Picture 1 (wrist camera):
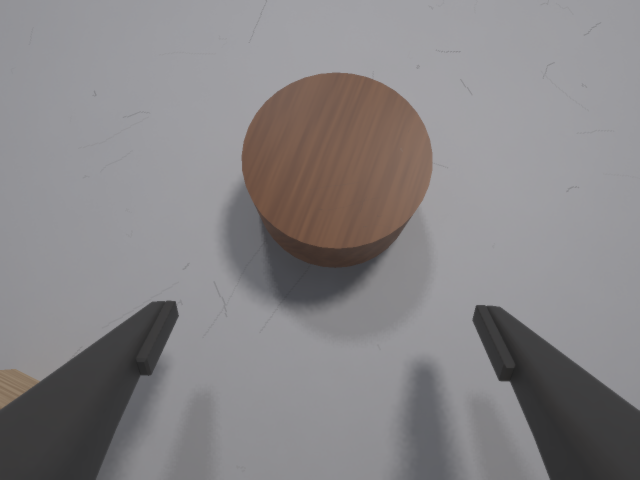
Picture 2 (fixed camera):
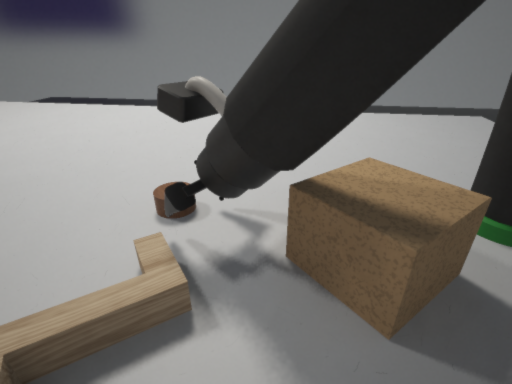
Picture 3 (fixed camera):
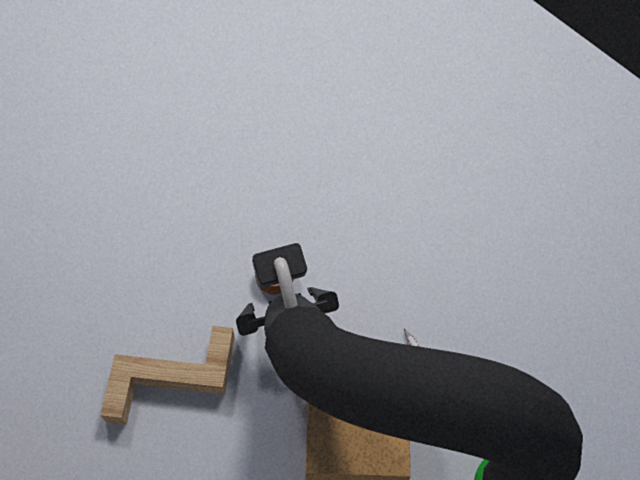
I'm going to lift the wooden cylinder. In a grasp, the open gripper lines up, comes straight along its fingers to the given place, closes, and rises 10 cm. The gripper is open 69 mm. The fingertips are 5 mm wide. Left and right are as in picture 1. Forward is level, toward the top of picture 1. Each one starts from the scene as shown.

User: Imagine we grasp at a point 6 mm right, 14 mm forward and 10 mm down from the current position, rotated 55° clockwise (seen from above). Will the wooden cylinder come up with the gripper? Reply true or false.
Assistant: false

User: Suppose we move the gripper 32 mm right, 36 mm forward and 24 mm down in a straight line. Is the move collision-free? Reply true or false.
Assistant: false

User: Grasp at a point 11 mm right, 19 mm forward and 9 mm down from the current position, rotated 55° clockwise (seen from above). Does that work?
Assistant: No.

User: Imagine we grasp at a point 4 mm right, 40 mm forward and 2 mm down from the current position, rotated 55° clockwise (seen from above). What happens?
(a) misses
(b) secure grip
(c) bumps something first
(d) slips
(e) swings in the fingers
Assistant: b

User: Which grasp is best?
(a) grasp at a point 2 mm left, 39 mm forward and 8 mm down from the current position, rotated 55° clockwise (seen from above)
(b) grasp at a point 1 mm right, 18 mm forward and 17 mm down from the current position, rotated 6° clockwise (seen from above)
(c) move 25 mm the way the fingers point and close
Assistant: (a)

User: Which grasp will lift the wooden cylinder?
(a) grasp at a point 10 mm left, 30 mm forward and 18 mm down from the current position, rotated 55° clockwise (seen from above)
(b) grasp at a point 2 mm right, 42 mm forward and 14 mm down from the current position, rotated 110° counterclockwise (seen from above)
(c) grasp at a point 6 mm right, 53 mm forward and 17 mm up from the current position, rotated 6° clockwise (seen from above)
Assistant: (b)
